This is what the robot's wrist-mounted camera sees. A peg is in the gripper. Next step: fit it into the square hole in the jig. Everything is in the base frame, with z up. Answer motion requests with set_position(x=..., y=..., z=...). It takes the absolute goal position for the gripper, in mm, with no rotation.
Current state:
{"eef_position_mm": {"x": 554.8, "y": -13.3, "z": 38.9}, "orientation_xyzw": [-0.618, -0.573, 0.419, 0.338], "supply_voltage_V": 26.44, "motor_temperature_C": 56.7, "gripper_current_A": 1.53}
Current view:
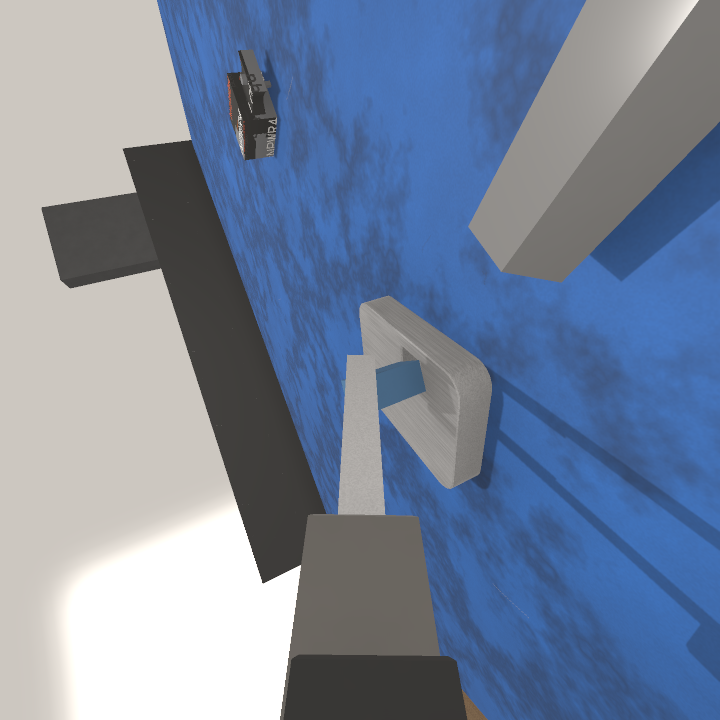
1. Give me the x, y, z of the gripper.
{"x": 554.8, "y": -13.3, "z": 38.9}
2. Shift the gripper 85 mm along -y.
set_position(x=554.8, y=-98.3, z=38.9)
